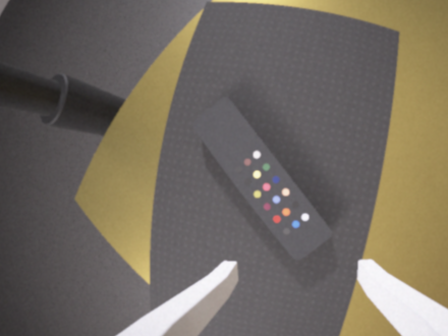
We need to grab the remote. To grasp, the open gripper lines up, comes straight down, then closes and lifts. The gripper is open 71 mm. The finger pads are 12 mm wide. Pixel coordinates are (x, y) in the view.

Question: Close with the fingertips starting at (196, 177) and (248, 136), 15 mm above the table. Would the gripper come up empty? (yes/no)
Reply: yes
